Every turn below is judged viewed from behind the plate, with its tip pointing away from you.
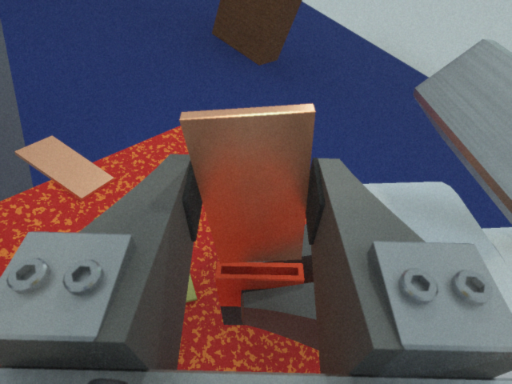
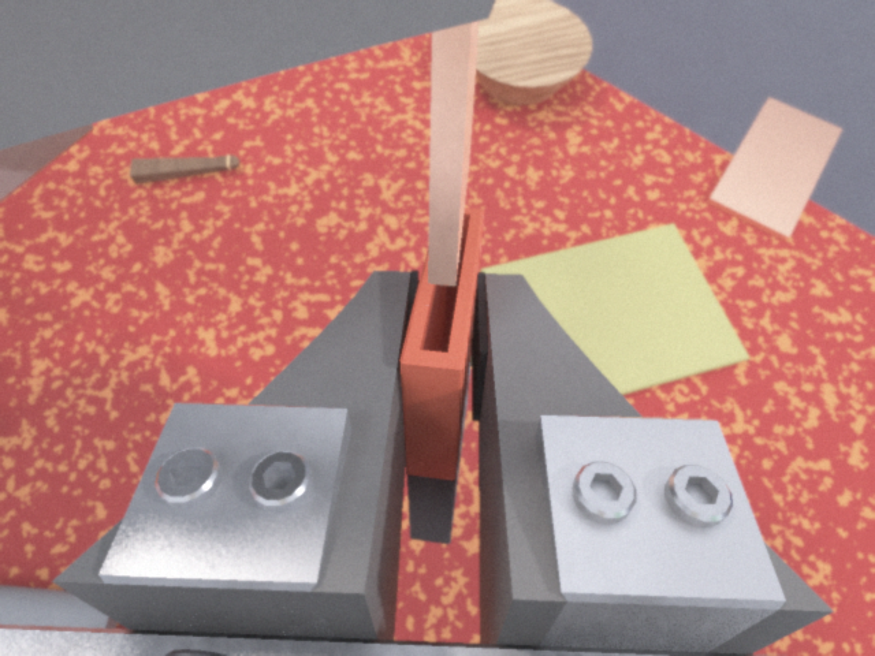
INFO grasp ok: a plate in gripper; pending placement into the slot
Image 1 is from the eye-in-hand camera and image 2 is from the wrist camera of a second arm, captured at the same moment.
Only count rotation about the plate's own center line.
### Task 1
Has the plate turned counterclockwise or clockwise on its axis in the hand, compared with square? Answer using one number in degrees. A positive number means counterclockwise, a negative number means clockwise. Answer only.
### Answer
2
